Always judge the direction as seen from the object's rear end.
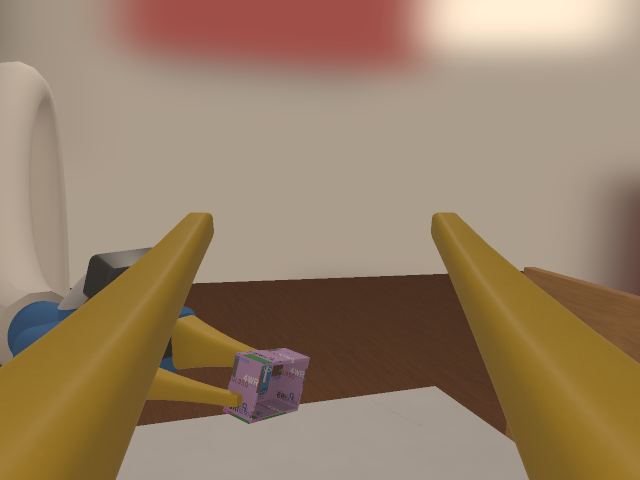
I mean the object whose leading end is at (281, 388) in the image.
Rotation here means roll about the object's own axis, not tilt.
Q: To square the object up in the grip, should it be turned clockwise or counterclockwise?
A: clockwise

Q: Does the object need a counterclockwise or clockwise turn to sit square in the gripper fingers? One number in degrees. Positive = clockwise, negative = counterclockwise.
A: 12
